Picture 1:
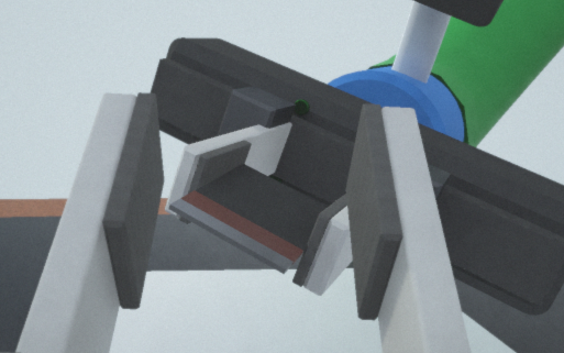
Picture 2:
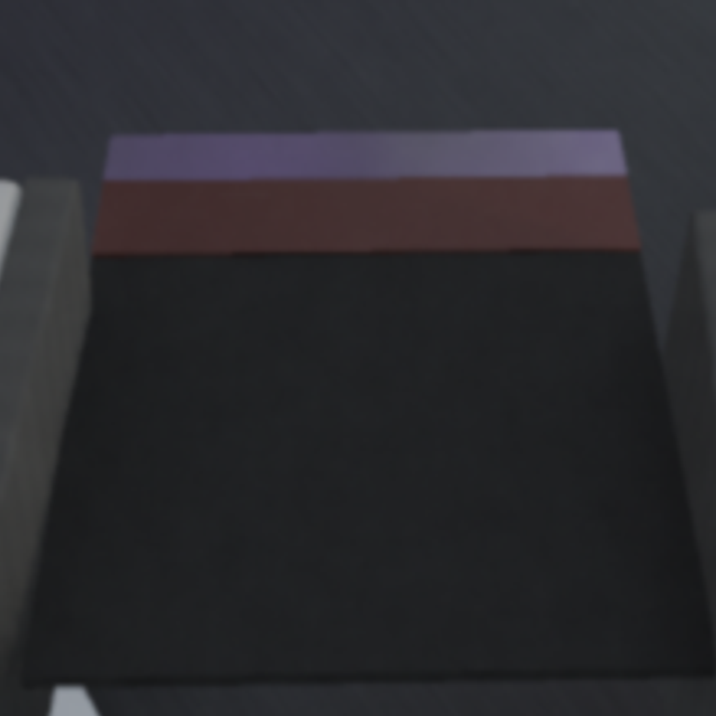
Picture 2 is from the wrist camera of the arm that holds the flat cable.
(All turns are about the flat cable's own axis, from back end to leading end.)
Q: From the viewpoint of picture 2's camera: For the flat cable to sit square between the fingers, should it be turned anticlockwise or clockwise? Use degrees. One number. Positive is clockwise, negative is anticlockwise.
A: 2
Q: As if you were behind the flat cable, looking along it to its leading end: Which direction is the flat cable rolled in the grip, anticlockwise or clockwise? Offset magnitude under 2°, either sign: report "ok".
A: Anticlockwise
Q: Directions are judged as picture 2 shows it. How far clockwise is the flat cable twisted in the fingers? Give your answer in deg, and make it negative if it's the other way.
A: -2
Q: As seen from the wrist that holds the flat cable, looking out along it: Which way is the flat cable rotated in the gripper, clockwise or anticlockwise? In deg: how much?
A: Anticlockwise, 2°
